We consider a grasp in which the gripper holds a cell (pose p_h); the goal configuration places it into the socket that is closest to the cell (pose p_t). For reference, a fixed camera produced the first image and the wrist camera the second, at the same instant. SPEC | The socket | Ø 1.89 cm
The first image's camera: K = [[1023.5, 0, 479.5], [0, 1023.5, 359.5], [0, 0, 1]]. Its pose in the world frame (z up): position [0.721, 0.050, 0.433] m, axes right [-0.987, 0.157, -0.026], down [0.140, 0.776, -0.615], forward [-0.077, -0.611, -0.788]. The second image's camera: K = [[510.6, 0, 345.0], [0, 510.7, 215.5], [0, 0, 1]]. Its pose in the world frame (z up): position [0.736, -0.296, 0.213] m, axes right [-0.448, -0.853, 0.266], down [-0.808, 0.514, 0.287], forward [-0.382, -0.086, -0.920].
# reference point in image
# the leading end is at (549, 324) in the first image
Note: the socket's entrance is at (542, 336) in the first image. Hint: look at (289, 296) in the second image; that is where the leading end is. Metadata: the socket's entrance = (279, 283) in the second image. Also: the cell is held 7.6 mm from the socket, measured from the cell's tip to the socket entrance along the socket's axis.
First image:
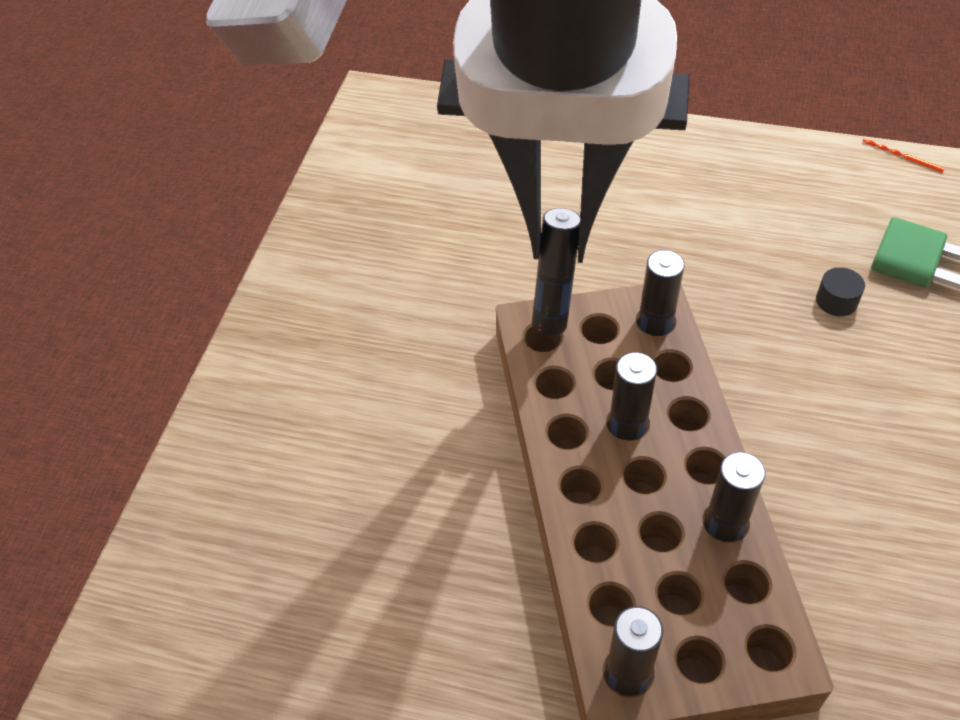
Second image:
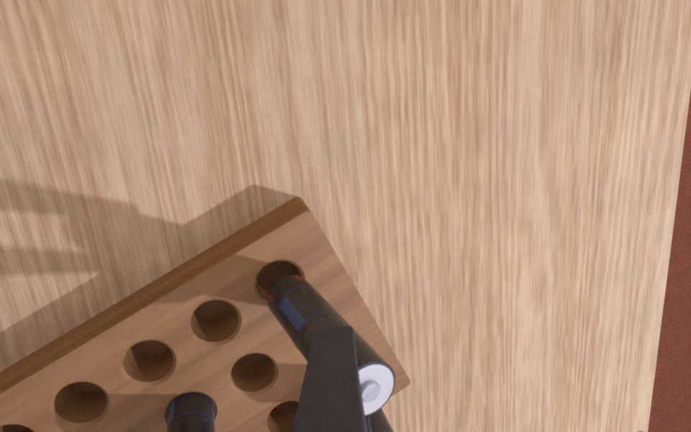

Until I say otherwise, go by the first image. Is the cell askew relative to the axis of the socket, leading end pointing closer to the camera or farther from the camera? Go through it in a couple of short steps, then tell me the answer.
If it were straight, the cell would be seen about 40° from end-on
It's seen about 51° from end-on
Its tail end leans 51 - 40 = 11° farther from the camera, so its leading end points closer to the camera
So: closer
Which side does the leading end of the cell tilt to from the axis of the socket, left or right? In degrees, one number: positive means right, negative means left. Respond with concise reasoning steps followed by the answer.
Leading end at (549, 324)
50 mm back along its center line: (559, 244)
If it were straight, that would be at (552, 256)
The difference has a component of 6.6 px right
At about 2.11 px/mm, that's 6.6 / 2.11 = 3.1 mm
Its tail end leans asin(3.1 / 50) = 4° that way, so its leading end points left
So: -4
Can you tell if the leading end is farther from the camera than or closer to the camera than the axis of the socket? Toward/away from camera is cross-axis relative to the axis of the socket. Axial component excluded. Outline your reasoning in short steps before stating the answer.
The first image: leading end at (549, 324), socket at (542, 336)
The second image: leading end at (289, 296), socket at (279, 283)
Let g be the gap along the axis, d the offset away from the first image's camera, and s the offset to the right in the first image
s ≈ 3.1 mm
In the first image it looks 6.2 mm out along the axis: 0.63 g + 0.77 d = 6.2
In the second image it looks 1.8 mm across the axis (right is positive): 1.0 d - 0.02 s = 1.8
Solving: g = 7.6 mm, d = 1.9 mm
So: farther
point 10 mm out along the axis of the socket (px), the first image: (543, 324)
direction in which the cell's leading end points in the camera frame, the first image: [-0.05, 0.74, 0.67]
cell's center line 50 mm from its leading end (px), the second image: (345, 362)
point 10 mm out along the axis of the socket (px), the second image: (283, 293)
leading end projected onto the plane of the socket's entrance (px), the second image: (286, 288)
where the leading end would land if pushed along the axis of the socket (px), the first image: (548, 334)
